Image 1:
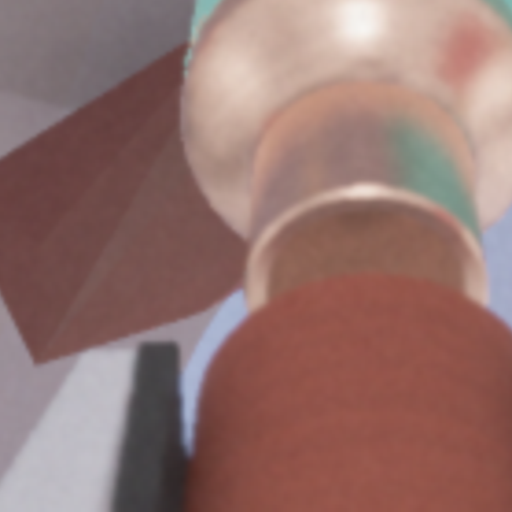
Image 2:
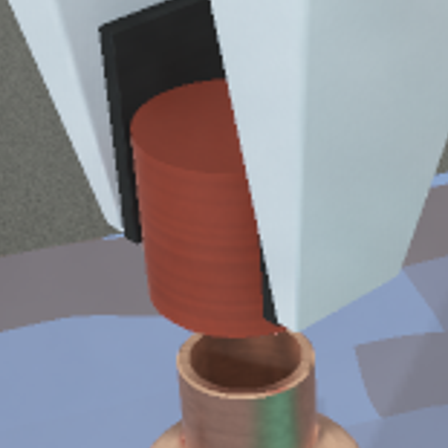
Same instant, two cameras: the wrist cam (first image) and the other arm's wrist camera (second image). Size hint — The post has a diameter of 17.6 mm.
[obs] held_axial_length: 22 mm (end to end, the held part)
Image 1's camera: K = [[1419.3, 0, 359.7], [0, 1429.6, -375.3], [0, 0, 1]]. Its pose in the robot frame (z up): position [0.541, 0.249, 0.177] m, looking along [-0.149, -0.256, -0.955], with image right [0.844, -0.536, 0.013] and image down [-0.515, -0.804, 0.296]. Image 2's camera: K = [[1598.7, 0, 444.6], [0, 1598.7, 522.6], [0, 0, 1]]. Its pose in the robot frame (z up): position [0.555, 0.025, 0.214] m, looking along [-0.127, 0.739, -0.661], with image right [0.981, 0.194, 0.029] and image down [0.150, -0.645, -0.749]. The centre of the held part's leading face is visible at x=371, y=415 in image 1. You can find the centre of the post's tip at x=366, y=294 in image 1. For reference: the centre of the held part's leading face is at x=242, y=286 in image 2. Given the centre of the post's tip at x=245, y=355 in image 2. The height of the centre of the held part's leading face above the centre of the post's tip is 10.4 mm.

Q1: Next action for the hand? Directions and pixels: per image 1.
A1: It's lined up and straight, so slide it straight on.
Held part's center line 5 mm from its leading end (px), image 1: x=372, y=482
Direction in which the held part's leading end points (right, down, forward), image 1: [-0.01, -0.30, 0.95]
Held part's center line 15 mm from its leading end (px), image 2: x=234, y=178
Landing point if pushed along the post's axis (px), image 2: x=246, y=355
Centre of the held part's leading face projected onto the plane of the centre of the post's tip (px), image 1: x=368, y=294

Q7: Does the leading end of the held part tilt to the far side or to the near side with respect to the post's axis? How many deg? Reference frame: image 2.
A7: 0 degrees
